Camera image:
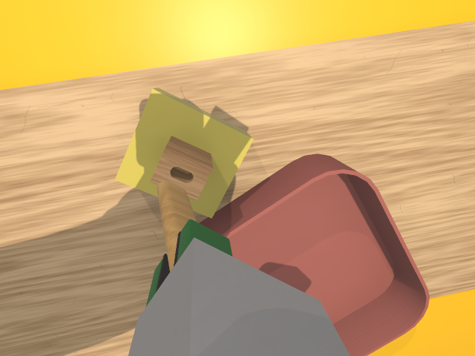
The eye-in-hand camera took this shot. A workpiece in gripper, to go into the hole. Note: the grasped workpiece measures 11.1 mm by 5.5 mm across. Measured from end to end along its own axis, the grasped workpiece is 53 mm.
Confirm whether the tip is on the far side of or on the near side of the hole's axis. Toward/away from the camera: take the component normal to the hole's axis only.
Near side

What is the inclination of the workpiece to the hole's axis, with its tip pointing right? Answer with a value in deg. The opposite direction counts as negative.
-12

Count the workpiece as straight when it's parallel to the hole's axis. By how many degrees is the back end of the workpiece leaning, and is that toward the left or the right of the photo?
12°, toward the right.

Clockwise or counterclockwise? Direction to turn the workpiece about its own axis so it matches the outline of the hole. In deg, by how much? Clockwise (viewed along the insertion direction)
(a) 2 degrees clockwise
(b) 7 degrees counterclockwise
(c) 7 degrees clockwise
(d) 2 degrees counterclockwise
b

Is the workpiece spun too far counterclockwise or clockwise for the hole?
Clockwise

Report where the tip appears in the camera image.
[171, 191]

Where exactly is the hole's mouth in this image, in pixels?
[181, 174]

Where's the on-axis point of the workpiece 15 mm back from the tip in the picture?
[177, 212]

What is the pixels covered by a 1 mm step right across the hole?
2.1

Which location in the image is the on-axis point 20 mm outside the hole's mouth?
[178, 190]

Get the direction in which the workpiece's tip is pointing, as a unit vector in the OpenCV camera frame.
[-0.32, -0.38, 0.87]

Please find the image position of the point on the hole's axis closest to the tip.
[175, 207]

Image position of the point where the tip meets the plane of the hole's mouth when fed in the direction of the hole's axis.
[179, 162]
